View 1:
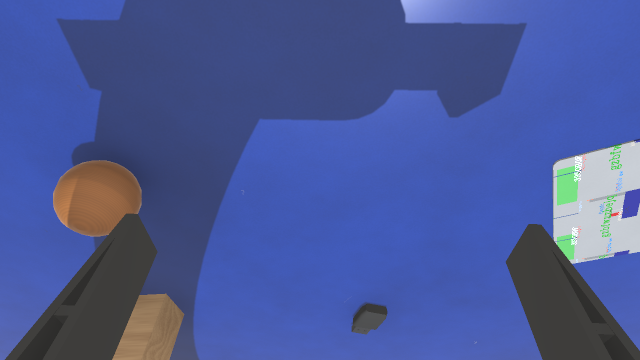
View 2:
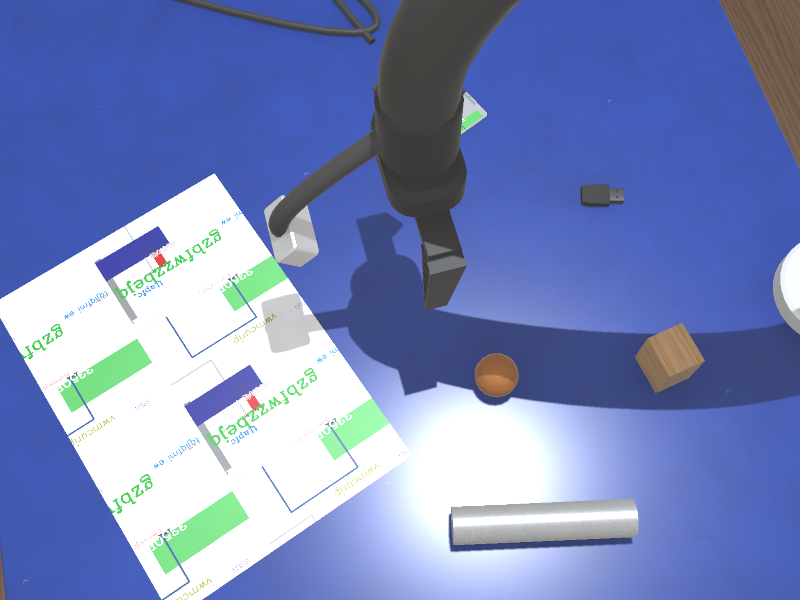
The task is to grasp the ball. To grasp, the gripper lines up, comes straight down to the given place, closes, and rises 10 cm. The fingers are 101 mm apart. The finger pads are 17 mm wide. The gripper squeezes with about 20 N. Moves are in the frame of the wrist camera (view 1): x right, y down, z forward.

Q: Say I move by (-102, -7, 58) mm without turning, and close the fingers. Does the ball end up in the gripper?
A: Yes.
